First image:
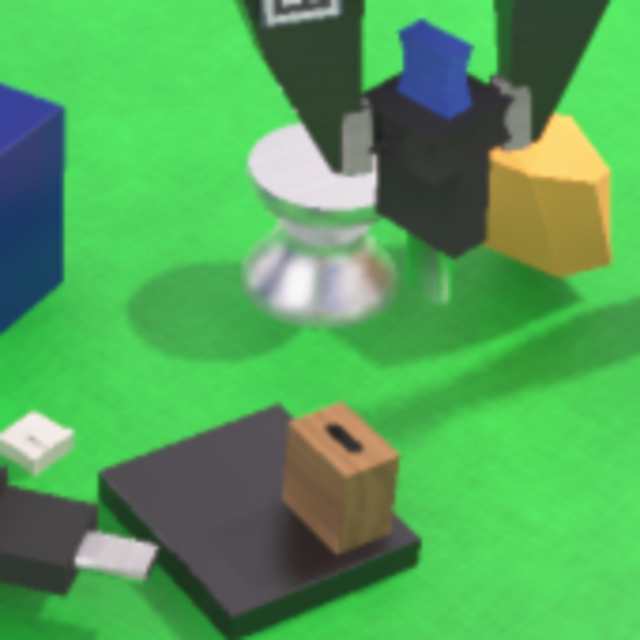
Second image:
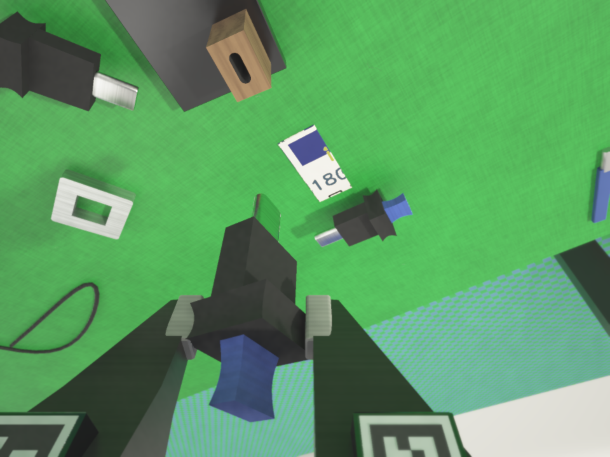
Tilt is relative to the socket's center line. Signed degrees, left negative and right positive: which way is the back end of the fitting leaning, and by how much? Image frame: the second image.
-5°
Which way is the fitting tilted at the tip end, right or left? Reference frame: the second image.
Right
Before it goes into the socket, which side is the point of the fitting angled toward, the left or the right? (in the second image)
It's angled toward the right.
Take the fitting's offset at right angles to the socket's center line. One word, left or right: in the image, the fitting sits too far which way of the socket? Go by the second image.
right
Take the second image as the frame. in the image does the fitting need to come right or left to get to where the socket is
left
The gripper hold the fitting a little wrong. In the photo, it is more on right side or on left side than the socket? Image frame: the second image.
Right side
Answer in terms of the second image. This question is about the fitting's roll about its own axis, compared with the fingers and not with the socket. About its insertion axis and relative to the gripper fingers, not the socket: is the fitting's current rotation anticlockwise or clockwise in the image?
anticlockwise
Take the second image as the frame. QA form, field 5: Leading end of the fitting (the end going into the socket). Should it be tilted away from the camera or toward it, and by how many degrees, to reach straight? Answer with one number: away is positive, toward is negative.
2°
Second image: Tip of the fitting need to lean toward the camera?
No
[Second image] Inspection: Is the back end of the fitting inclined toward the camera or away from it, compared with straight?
The back end is inclined 2° away from the camera.
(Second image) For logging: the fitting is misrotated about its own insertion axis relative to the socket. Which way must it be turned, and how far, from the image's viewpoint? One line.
clockwise 8 degrees
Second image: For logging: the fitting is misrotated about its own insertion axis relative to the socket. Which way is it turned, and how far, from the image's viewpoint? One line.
counterclockwise 8 degrees
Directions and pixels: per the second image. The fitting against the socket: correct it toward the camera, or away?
toward the camera
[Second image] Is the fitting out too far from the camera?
Yes
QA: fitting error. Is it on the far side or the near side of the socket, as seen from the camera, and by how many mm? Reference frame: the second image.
Far side, 21 mm
